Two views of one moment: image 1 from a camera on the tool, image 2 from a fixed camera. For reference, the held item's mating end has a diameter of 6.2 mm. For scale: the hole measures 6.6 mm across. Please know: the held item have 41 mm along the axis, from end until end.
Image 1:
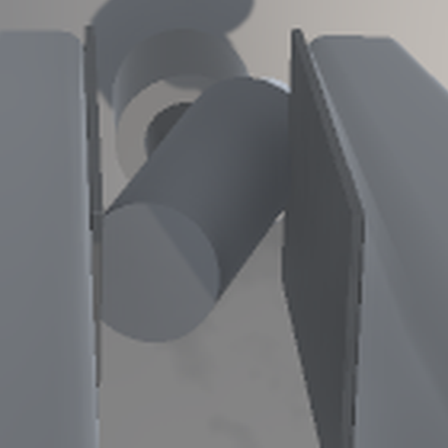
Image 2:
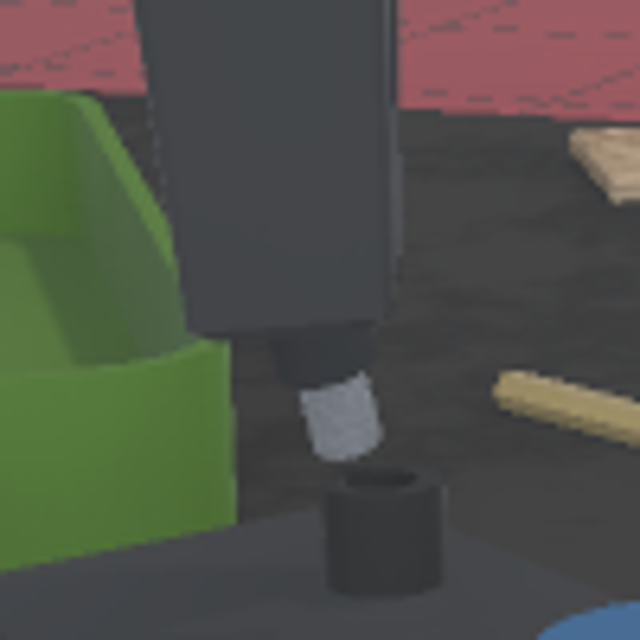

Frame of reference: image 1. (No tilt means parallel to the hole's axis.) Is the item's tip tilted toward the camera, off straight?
No.
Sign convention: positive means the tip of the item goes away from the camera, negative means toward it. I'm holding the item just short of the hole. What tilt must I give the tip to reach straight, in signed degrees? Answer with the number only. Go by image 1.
-13.4
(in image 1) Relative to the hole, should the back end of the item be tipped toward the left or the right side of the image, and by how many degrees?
Toward the right side, 12.0 degrees
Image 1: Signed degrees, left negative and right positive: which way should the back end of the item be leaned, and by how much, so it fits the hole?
+12.0°
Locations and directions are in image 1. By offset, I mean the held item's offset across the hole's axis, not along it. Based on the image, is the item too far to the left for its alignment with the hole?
No
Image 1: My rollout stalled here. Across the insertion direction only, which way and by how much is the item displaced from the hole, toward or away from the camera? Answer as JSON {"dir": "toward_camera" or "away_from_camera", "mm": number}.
{"dir": "toward_camera", "mm": 2}
